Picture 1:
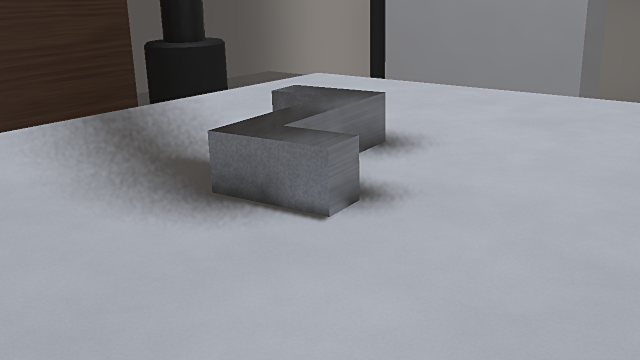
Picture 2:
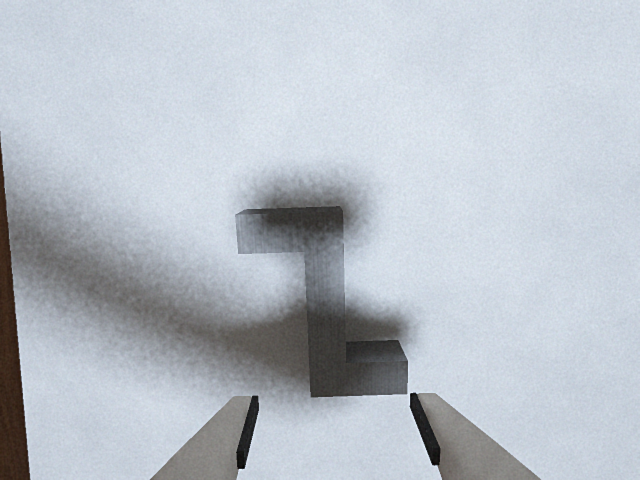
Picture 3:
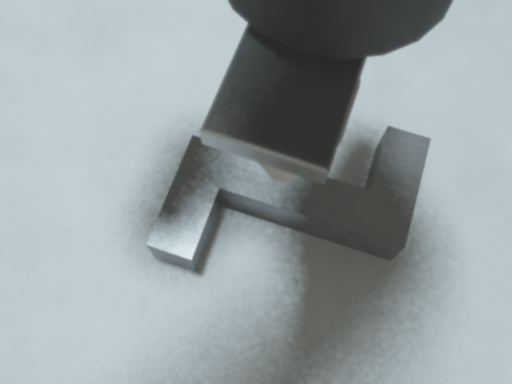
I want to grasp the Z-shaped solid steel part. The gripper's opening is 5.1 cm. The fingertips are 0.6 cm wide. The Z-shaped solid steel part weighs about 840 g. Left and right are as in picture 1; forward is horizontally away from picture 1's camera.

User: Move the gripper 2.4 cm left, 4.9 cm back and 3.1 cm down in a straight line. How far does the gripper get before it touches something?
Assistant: All the way
